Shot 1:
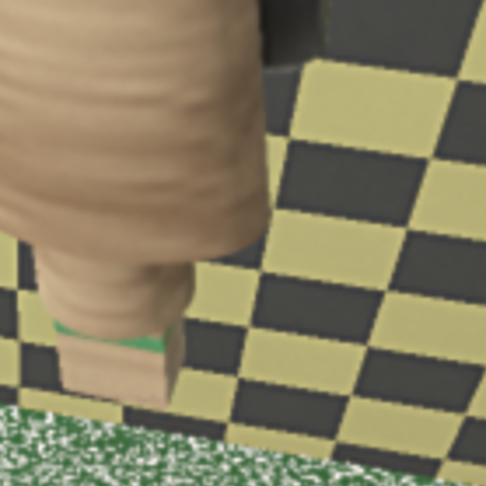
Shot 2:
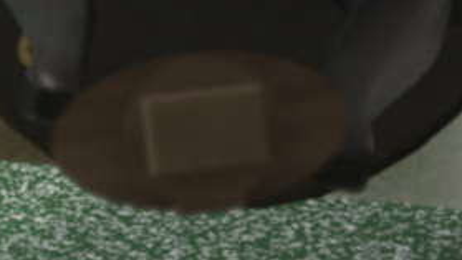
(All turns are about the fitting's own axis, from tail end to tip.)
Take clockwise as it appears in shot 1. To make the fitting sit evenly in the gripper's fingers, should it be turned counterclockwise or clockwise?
Counterclockwise
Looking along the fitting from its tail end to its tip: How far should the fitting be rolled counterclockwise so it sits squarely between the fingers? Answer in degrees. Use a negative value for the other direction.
20
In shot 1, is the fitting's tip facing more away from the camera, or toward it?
Away
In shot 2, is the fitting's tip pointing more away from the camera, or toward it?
Toward
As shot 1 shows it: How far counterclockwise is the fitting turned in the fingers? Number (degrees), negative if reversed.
-20
